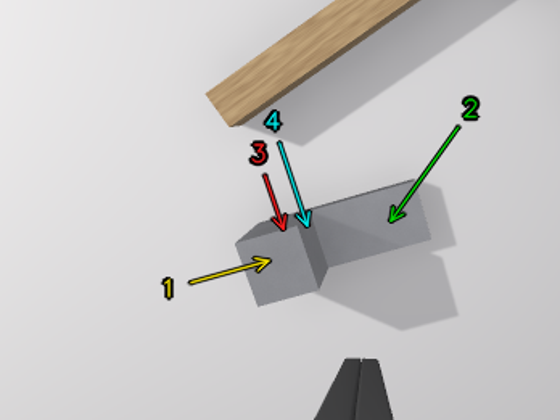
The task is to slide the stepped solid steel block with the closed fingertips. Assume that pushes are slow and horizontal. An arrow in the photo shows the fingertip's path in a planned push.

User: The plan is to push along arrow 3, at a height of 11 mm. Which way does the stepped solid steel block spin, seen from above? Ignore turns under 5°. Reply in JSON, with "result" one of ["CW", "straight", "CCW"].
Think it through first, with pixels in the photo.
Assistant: The push goes from (264, 175) to (283, 229).
In the photo, it goes mostly down.
The center of mass is at (310, 245). Projected to the push's height, it's at (312, 241).
The push's line passes left of the center of mass.
Pushing down, left of the center of mass, turns it counterclockwise.
Answer: {"result": "CCW"}
